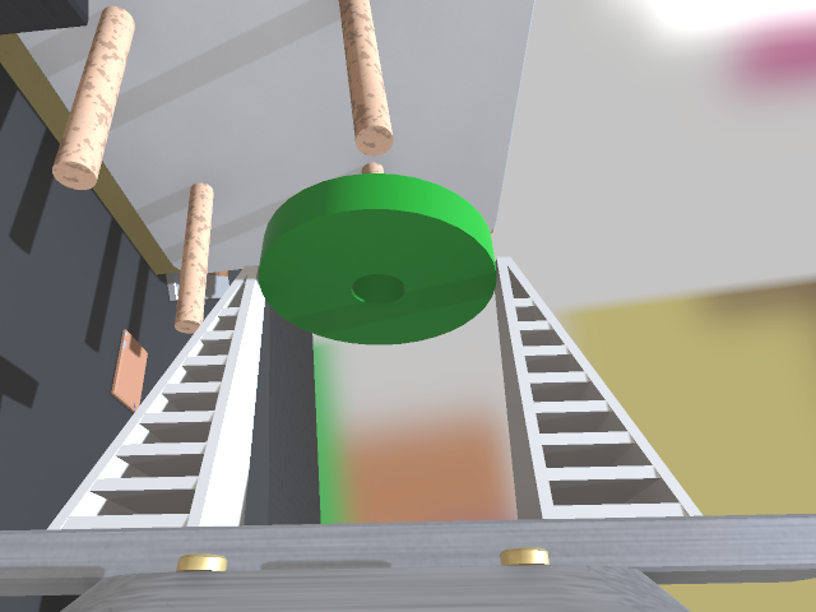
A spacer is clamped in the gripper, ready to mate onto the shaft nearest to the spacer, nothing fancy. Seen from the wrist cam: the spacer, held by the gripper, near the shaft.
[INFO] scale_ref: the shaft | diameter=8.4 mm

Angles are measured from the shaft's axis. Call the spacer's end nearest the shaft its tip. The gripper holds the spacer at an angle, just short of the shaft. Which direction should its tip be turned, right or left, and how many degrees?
Left, 6 degrees
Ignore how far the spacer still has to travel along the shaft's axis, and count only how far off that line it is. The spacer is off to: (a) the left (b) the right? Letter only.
a
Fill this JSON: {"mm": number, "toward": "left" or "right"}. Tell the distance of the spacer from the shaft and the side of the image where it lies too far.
{"mm": 2.4, "toward": "left"}
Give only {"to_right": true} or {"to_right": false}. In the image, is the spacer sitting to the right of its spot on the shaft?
{"to_right": false}
